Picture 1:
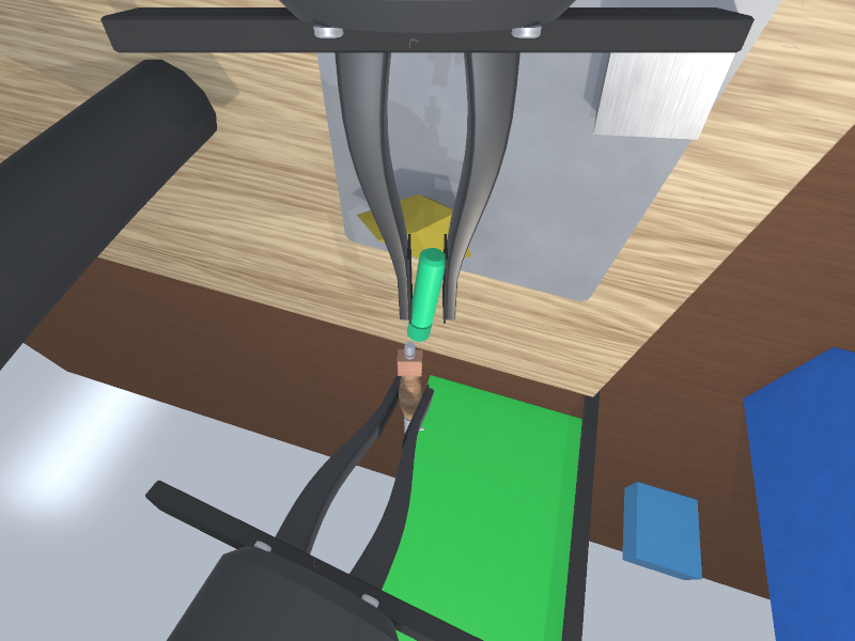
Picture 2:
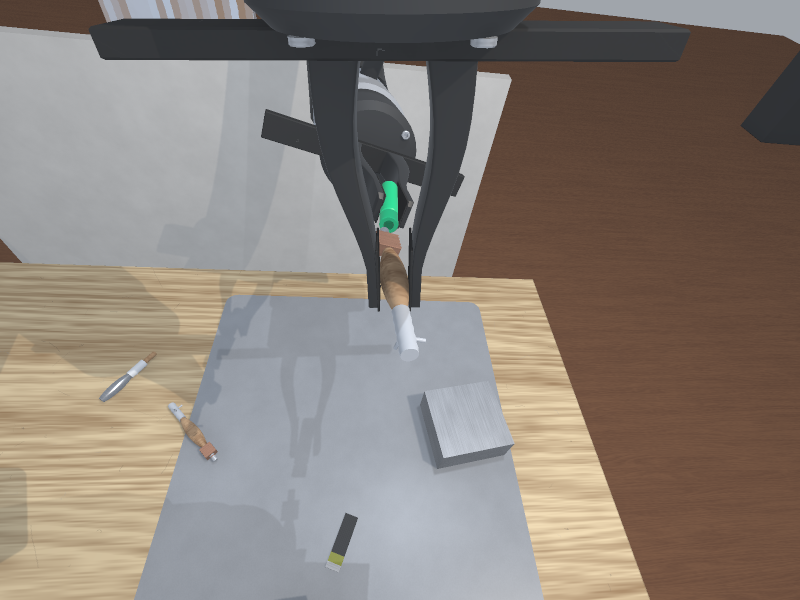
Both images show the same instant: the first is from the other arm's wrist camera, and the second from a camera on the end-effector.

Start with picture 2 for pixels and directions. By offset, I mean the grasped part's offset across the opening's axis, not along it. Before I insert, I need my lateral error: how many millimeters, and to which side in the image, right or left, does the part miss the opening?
2.0 mm, left

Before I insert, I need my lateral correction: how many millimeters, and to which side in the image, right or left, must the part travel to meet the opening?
2.0 mm, right

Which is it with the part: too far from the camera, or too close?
Too close to the camera, 1.4 mm.

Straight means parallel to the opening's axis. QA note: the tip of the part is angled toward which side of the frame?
Left

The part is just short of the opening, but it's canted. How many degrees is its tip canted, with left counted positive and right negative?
+7°
